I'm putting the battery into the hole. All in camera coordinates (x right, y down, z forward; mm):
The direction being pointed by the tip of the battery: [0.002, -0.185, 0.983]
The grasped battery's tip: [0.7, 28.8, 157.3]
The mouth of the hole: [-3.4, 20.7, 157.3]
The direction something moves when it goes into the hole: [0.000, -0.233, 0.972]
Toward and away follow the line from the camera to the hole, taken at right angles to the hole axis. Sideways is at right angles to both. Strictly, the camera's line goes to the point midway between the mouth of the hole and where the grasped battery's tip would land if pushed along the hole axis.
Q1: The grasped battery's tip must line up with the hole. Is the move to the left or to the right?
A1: left
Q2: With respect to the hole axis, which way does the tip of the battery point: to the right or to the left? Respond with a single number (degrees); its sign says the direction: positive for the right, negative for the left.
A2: 0
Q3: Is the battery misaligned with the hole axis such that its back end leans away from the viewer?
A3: no
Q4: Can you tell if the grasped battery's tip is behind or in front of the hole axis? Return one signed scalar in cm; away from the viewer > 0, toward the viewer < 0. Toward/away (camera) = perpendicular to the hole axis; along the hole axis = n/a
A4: 0.8
